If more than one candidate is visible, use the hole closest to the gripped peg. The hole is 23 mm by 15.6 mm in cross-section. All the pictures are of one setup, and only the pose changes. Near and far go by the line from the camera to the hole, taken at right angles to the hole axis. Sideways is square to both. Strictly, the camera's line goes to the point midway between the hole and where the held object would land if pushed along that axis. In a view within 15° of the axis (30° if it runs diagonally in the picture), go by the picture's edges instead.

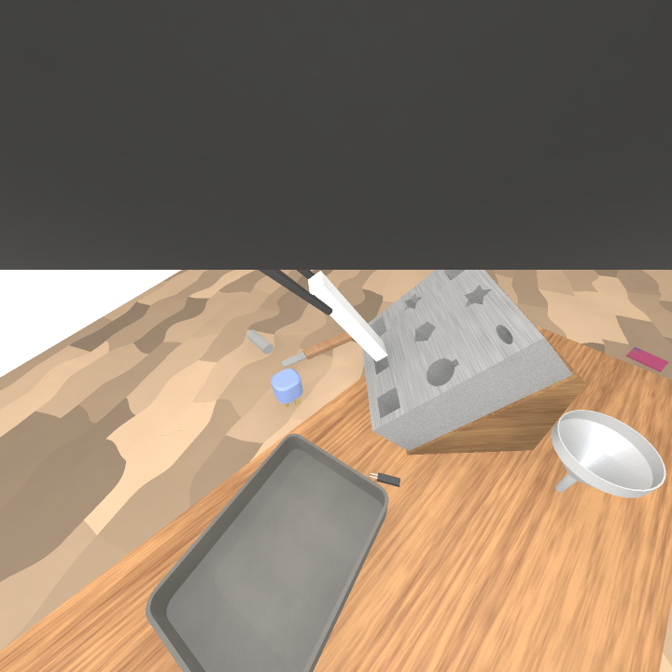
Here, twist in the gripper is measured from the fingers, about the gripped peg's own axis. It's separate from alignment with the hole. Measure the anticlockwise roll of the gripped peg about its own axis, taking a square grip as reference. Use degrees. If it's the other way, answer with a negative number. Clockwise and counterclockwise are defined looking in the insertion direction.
5

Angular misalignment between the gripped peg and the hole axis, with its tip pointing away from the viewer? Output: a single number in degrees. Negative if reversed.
12

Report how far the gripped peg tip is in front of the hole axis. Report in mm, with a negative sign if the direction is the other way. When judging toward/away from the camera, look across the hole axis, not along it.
0

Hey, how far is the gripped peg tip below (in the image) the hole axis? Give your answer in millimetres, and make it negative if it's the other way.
-8

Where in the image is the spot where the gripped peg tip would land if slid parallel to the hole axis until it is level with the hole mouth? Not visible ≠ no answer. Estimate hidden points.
(385, 355)

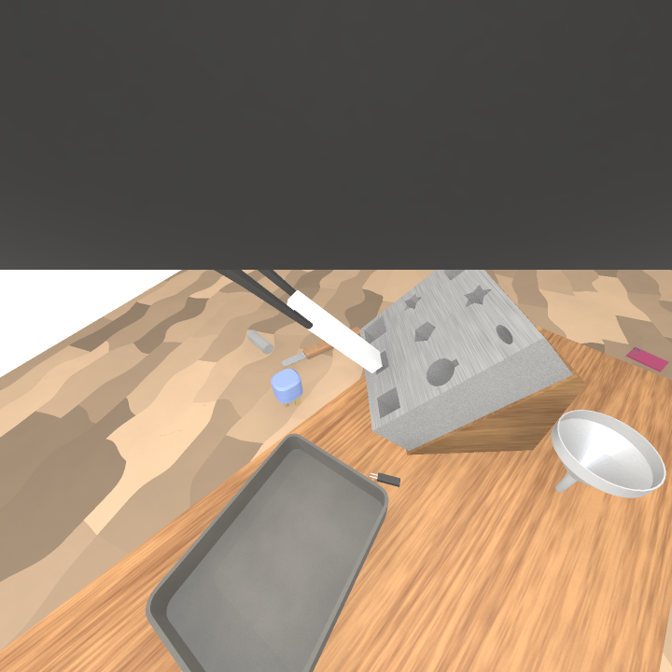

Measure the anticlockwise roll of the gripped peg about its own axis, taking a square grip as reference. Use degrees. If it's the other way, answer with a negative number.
0

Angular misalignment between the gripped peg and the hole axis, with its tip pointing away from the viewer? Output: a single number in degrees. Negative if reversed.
0

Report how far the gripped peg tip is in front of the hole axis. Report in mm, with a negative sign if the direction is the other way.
5

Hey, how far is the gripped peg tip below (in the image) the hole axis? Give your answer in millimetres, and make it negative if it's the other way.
3

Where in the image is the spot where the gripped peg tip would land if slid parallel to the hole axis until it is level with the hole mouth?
(381, 366)

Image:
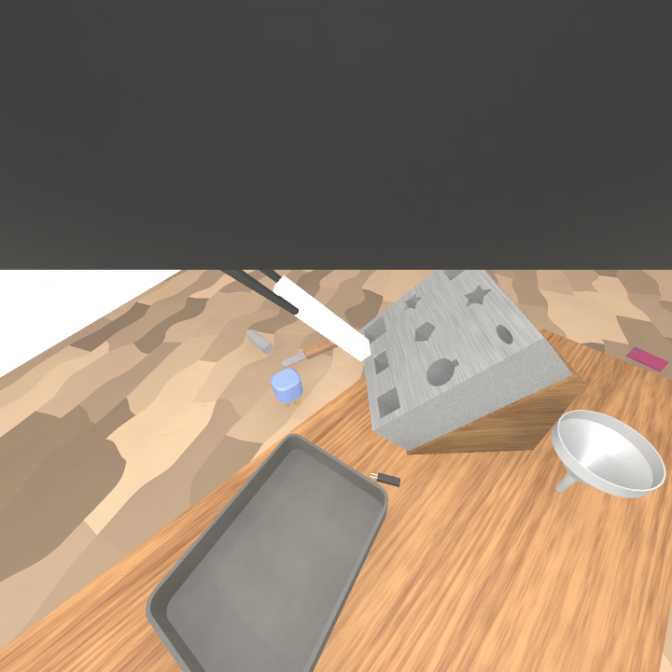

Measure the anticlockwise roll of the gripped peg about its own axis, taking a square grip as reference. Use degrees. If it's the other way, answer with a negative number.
0

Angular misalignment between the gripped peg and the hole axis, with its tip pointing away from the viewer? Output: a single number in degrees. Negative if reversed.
0

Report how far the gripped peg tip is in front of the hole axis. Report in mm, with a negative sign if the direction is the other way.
0

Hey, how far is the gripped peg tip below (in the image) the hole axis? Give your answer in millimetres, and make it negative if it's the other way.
0

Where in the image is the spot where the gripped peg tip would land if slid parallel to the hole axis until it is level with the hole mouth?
(380, 361)

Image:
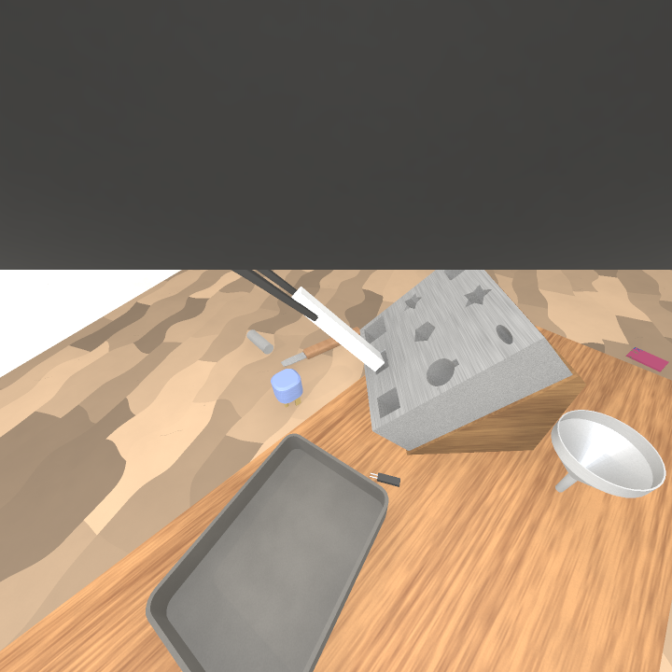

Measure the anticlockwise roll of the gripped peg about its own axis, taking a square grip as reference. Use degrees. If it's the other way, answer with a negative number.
0

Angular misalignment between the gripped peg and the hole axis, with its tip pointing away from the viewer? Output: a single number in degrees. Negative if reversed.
-6

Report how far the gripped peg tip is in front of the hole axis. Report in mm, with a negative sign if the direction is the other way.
3

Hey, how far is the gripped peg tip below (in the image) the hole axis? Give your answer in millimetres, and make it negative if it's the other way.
2

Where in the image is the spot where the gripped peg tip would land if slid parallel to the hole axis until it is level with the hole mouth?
(381, 364)

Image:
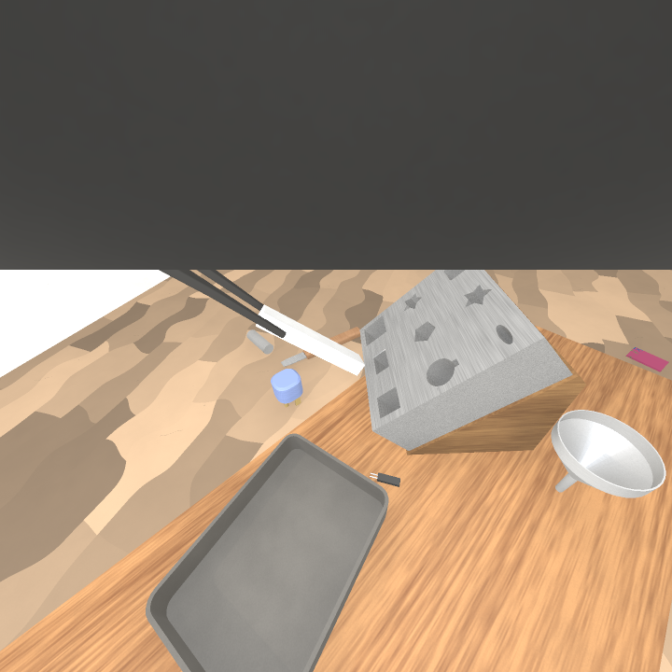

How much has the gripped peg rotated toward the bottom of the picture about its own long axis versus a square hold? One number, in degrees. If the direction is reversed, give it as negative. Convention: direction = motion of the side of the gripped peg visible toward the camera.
-2

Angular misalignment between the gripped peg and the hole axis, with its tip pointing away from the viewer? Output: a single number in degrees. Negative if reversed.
-4

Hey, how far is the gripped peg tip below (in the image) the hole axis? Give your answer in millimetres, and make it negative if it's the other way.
15

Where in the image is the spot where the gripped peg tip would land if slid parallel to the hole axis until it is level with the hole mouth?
(372, 374)

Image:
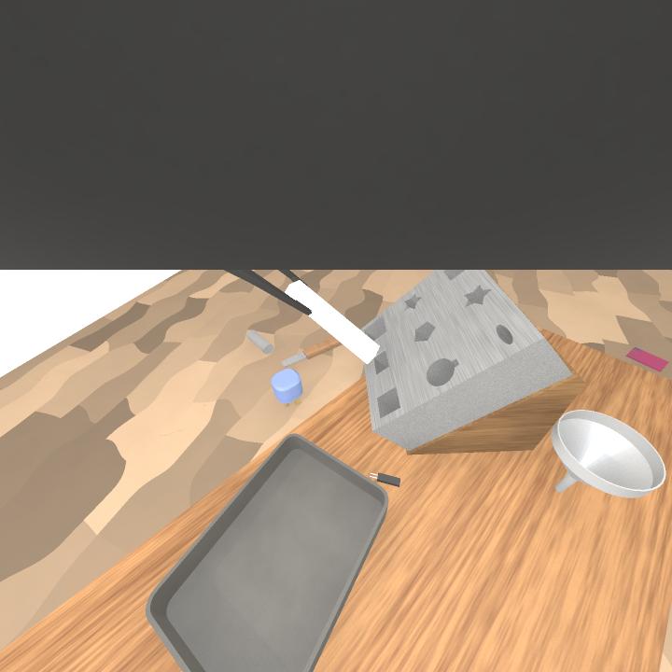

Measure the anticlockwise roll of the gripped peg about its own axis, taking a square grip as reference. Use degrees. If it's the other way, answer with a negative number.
6

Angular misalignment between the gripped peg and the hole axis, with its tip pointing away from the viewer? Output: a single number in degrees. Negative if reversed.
-28

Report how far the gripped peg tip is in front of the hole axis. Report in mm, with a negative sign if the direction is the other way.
6

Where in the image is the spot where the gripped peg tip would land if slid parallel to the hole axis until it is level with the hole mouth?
(384, 362)

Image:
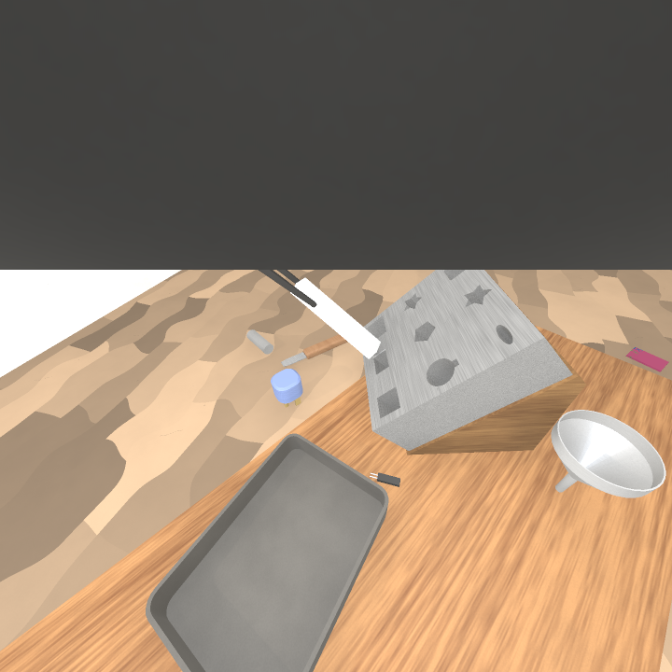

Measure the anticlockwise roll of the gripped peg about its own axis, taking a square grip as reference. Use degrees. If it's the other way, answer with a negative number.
-16

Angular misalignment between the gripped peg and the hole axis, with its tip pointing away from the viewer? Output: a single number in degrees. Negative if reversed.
-24

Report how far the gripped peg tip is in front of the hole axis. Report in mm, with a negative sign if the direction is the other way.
-11

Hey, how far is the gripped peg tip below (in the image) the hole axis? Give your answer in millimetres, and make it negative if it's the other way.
-6

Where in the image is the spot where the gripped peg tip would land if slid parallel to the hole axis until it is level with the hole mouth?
(378, 353)
